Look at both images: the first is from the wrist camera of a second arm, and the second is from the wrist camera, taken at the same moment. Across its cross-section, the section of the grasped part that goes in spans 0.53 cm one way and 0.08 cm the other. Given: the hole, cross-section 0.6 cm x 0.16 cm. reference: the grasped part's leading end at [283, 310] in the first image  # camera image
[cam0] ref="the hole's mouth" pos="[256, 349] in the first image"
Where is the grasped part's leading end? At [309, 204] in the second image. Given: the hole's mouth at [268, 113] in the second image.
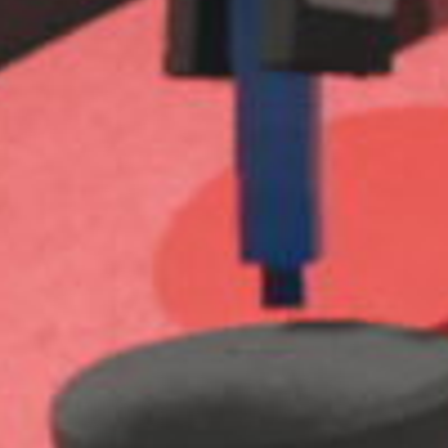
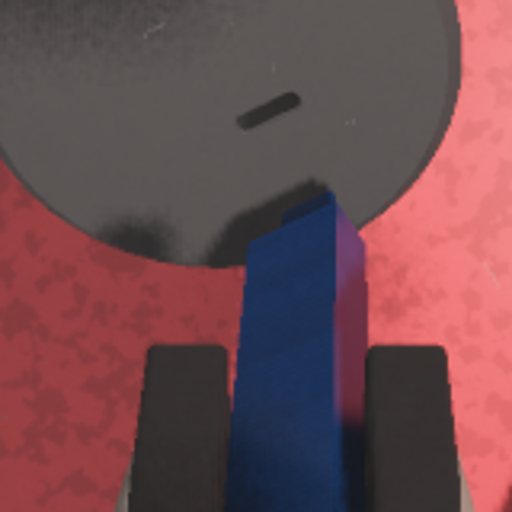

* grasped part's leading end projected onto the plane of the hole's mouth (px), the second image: [309, 189]
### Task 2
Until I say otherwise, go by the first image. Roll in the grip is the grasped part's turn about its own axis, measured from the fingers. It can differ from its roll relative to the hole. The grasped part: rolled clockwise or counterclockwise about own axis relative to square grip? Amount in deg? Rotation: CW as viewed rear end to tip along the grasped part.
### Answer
counterclockwise, 31°
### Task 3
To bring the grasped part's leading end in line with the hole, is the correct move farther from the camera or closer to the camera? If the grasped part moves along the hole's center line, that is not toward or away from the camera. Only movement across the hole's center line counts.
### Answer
closer
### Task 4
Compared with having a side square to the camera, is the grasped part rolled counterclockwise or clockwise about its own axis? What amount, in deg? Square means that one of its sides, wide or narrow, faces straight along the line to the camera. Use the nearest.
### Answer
Hard to tell from this view: somewhere between 37° clockwise and 8° counterclockwise. I'd look again from closer, or from another side.
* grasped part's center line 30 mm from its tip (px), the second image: [298, 467]
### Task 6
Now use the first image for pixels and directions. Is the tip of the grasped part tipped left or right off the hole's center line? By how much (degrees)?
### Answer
left, 1°
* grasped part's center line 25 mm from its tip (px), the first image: [277, 85]
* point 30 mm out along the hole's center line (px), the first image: [238, 61]
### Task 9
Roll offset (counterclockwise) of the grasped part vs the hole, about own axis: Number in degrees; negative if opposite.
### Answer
+1
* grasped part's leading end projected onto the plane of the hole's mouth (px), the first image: [285, 330]
